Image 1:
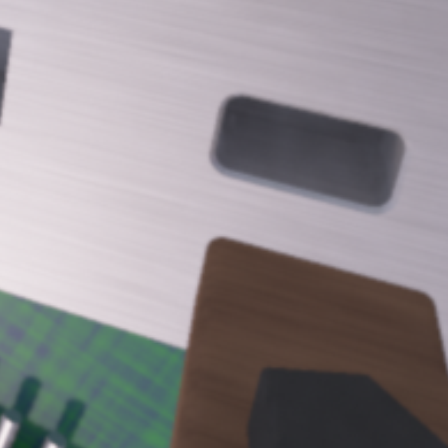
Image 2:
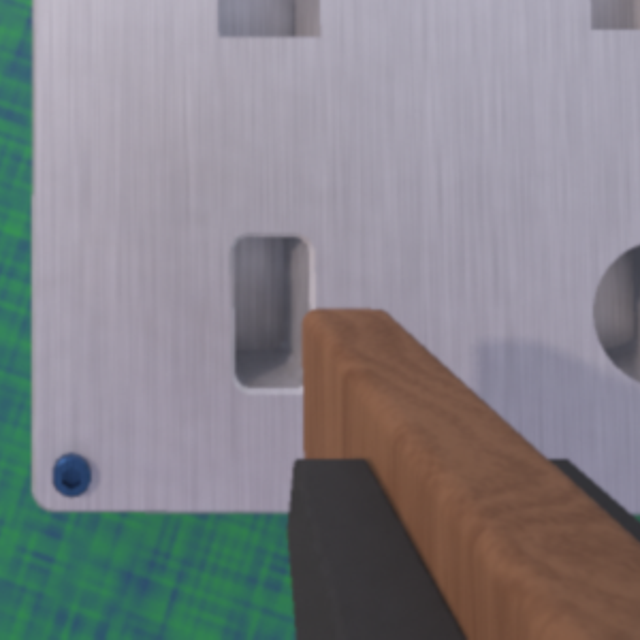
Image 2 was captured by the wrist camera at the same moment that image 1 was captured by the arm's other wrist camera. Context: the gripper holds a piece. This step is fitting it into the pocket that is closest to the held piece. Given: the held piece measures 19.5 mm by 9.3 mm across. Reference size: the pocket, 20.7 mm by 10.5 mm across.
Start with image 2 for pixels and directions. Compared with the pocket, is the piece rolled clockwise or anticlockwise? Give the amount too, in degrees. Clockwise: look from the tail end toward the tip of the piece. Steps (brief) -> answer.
Across its tip, its midline runs from [302, 404] to [393, 404]
Matched to the pocket, that would run from [302, 404] to [393, 404]
So it's rolled about 0°
Final answer: 0 deg
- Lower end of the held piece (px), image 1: [309, 303]
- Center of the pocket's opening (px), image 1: [306, 153]
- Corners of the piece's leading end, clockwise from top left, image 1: [209, 230], [440, 293], [412, 378], [191, 311]
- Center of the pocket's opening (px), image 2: [273, 313]
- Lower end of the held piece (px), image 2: [347, 404]
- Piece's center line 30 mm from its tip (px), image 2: [467, 573]
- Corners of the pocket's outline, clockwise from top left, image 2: [234, 237], [309, 237], [312, 390], [235, 389]
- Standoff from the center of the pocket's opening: 32.5 mm
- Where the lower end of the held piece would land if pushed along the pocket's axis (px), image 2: [279, 314]
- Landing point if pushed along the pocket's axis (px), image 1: [309, 146]
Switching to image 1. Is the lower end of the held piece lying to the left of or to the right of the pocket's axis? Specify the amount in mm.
Right, 0.4 mm
